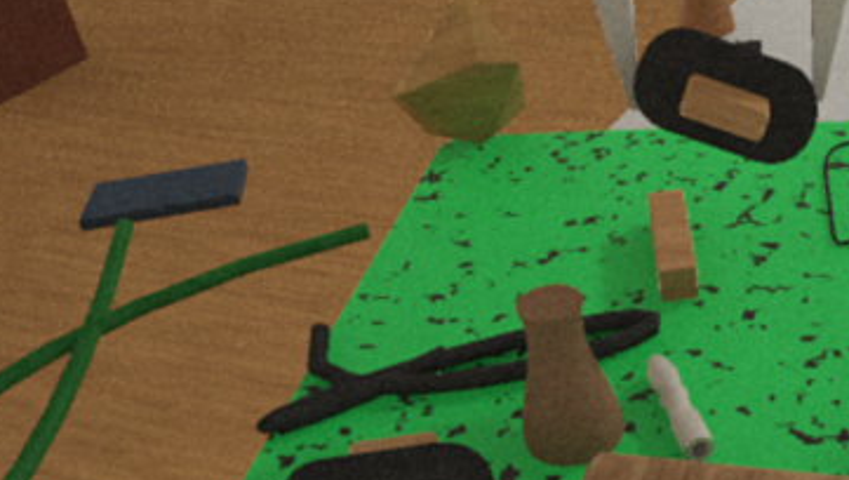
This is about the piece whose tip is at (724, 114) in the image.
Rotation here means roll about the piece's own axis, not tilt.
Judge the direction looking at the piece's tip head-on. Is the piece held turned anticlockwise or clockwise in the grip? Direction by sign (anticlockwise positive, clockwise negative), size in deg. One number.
-22
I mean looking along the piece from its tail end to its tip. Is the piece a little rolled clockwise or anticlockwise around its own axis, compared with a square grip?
anticlockwise
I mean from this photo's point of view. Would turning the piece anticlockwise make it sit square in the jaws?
yes
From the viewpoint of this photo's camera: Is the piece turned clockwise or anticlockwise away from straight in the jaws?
clockwise
